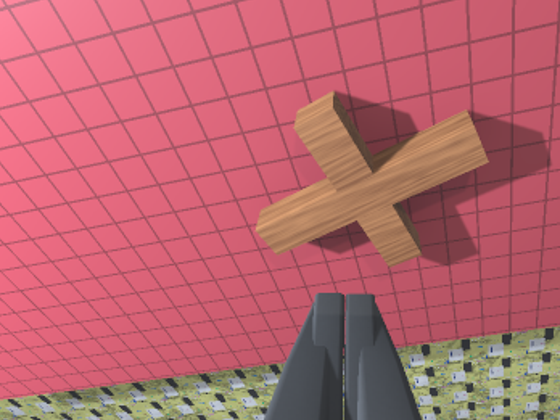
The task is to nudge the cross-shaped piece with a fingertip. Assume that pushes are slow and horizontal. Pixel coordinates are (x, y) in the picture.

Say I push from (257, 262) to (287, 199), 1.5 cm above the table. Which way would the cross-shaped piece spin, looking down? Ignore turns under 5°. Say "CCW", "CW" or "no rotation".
CW
